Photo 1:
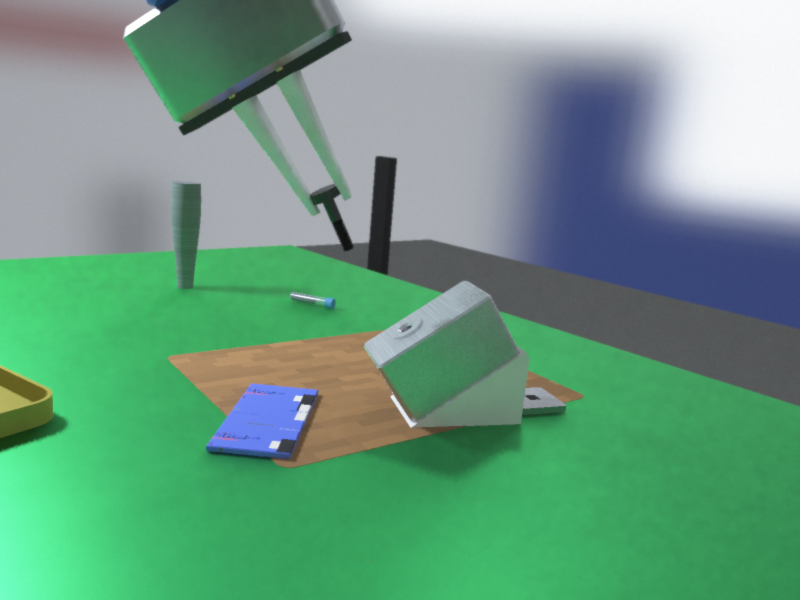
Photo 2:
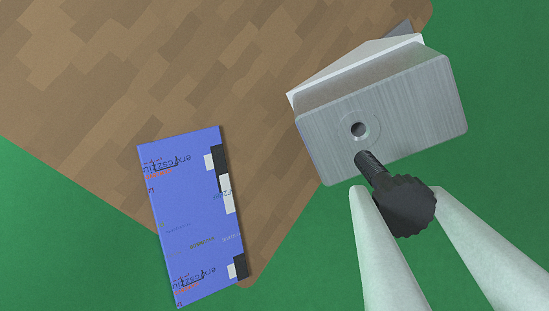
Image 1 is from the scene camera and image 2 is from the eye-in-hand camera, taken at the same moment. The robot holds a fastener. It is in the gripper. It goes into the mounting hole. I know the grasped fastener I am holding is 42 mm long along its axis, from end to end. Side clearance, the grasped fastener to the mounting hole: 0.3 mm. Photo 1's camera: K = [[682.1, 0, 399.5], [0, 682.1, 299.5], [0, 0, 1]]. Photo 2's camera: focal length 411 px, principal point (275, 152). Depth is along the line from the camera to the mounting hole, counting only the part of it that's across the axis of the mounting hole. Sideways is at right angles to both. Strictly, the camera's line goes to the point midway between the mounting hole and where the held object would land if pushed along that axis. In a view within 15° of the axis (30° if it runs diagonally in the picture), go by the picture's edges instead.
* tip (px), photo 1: (349, 249)
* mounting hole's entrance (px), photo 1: (405, 327)
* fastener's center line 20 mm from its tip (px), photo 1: (337, 221)
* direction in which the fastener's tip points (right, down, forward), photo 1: [0.36, 0.87, 0.34]
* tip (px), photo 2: (363, 158)
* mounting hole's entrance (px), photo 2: (359, 130)
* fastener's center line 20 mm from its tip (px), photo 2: (380, 180)
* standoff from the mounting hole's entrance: 62.1 mm
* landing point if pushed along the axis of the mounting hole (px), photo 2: (341, 110)
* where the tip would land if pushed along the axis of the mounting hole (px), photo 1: (393, 324)
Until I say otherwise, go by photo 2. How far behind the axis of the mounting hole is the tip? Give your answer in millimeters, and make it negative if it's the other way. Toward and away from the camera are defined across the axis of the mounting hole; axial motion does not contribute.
-14.9
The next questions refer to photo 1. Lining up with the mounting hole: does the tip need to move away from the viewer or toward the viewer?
toward
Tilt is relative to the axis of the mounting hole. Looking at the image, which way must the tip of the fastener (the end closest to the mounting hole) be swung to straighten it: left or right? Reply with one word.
right
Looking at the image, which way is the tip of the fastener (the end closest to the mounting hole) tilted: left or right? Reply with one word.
left
